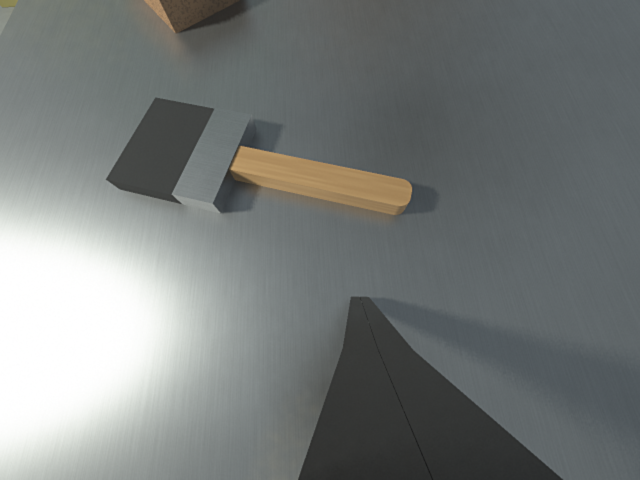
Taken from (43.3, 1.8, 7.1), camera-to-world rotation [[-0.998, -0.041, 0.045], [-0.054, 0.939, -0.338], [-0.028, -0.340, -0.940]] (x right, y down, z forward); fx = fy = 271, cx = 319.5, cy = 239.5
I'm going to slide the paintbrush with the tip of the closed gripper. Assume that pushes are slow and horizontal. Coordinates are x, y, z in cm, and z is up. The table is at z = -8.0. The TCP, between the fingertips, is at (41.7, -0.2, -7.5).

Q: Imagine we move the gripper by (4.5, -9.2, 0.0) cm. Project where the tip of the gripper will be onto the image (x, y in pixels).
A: (291, 152)

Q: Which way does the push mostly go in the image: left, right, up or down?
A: up

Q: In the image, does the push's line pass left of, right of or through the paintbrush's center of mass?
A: Right of it

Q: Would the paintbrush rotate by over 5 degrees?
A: Yes.

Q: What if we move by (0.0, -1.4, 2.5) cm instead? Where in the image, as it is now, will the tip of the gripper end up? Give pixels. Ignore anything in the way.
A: (365, 261)

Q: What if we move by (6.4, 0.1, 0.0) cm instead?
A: (240, 294)

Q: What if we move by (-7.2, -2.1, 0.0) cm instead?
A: (493, 267)

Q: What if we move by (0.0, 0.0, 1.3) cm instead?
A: (362, 296)
